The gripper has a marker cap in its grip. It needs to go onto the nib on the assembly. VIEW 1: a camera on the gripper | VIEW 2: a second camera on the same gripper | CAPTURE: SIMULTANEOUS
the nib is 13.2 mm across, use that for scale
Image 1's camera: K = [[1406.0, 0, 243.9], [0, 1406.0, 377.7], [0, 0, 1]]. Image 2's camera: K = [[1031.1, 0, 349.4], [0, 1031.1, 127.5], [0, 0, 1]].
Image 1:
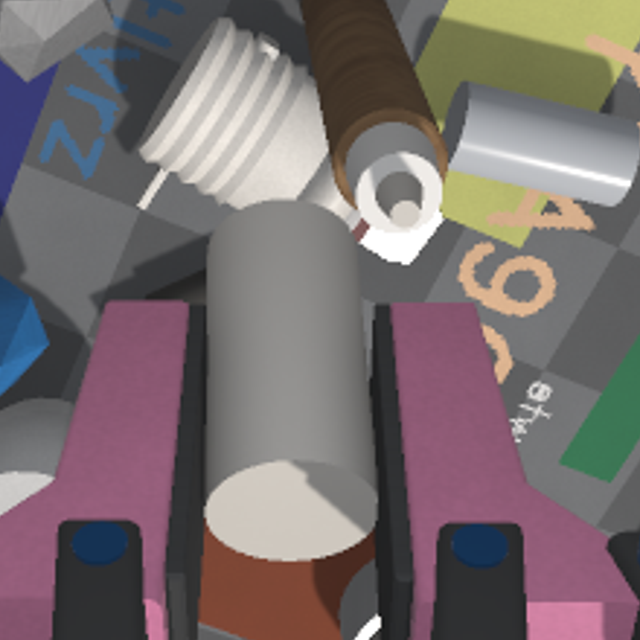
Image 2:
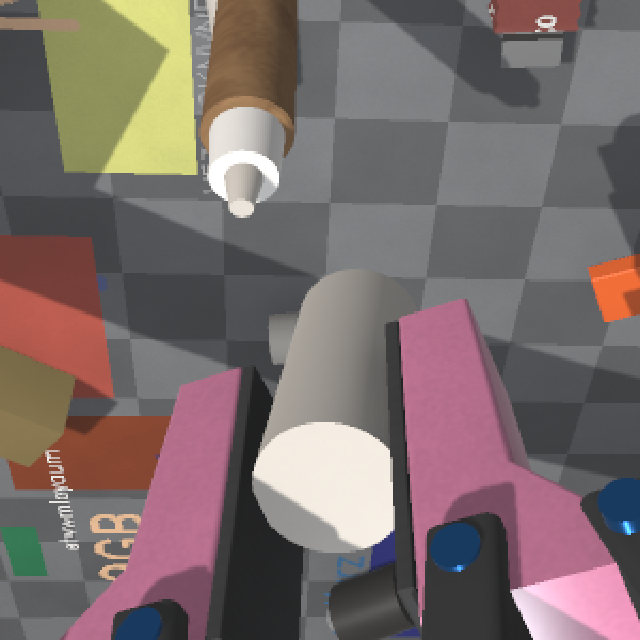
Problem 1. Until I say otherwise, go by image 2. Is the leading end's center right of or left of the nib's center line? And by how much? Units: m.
right, 0.0181 m

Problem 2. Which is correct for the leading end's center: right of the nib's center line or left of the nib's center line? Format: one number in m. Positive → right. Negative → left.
0.0181

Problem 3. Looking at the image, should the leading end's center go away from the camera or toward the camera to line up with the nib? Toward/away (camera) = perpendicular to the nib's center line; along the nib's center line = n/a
away

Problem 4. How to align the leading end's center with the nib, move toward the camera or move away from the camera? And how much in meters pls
away, 0.0017 m

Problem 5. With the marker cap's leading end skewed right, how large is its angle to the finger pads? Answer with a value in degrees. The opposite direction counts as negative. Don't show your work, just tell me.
2

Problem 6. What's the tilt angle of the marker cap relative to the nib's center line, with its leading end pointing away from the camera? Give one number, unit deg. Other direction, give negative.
20

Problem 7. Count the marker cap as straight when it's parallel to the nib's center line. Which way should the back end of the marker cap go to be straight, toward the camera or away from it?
Away from the camera, by 20°.
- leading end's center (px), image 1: (282, 252)
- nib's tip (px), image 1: (405, 214)
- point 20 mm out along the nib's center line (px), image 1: (424, 277)
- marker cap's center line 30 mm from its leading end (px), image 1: (290, 462)
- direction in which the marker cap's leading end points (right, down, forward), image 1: [-0.01, -0.76, 0.65]
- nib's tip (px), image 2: (241, 208)
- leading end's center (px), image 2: (359, 322)
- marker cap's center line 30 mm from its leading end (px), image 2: (336, 453)
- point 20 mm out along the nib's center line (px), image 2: (234, 302)
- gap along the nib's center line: 0.0250 m
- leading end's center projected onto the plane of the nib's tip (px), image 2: (354, 202)
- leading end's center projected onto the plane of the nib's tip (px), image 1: (275, 175)

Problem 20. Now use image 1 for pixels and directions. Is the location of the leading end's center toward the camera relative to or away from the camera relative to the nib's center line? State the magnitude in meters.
toward, 0.0091 m

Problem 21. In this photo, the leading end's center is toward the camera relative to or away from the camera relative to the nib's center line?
toward

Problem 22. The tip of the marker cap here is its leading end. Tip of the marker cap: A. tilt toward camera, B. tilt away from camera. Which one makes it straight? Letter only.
B

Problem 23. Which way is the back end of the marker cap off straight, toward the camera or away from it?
Away from the camera, by 21°.
